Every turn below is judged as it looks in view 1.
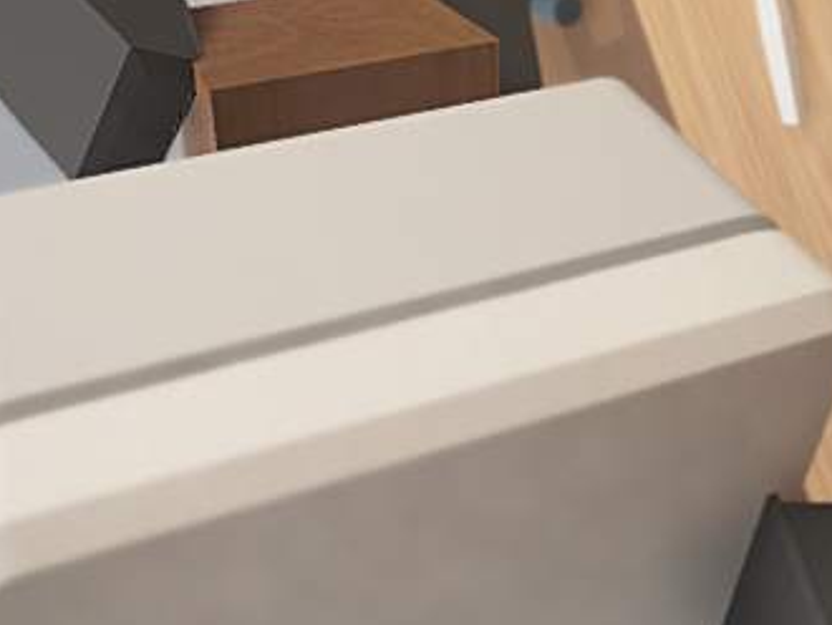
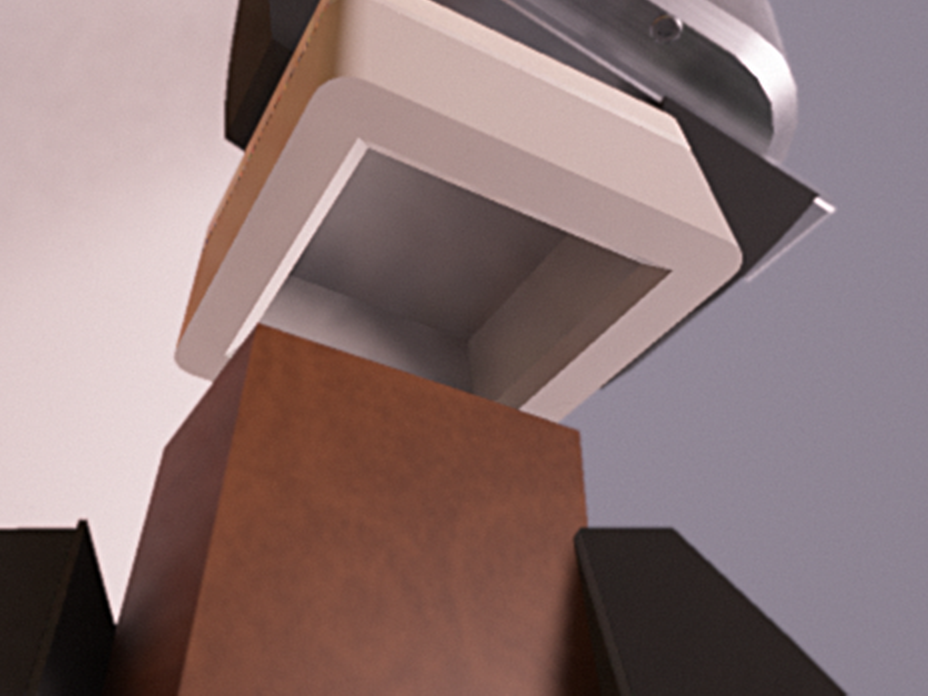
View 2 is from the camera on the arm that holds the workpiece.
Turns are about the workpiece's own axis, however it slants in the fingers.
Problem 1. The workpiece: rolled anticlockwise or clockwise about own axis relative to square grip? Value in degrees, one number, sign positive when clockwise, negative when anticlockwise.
-24
